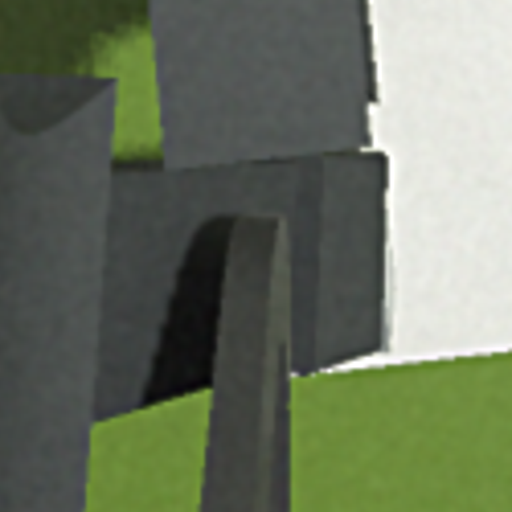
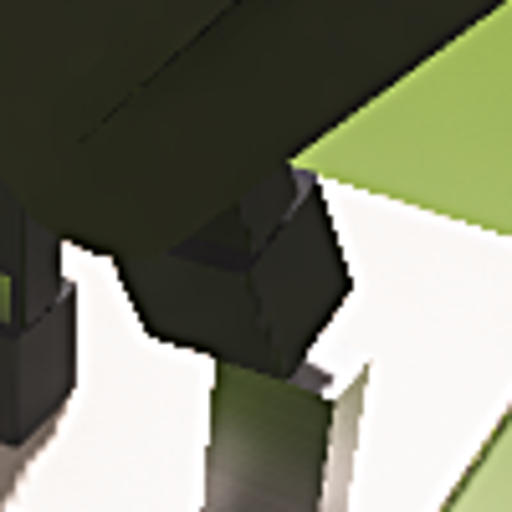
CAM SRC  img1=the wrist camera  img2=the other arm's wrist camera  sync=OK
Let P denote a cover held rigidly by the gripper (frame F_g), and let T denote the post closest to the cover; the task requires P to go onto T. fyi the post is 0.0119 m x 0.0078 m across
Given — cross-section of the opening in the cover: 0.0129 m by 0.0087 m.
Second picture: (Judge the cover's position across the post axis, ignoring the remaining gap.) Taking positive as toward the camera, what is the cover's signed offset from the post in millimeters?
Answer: -1 mm
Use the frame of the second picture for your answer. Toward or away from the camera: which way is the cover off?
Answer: Away from the camera
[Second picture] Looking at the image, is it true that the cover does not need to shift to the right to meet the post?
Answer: No
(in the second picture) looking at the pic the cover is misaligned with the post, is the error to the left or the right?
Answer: to the left
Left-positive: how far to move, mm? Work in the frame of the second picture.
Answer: -4 mm
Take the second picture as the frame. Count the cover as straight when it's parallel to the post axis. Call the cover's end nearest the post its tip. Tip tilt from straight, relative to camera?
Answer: 13° away from the camera.
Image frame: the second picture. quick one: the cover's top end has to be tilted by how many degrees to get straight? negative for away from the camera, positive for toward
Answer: -13°
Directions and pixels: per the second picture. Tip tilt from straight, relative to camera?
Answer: 13° away from the camera.
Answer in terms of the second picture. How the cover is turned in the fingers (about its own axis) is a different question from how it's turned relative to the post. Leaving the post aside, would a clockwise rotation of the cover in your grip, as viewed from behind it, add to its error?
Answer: Yes
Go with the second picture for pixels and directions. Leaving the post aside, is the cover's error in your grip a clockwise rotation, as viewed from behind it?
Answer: Yes
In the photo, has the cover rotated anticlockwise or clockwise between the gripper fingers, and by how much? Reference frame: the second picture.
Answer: It has rotated 2° clockwise between the fingers.
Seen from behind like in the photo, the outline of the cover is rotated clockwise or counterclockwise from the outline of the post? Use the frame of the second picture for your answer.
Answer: clockwise
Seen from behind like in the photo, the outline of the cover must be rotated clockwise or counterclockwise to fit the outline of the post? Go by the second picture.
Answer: counterclockwise
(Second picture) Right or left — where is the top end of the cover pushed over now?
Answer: It is pushed over to the left.
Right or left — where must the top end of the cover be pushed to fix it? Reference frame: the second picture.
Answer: It must be pushed to the right.
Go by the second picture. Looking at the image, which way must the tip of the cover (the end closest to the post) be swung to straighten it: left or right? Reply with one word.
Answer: left
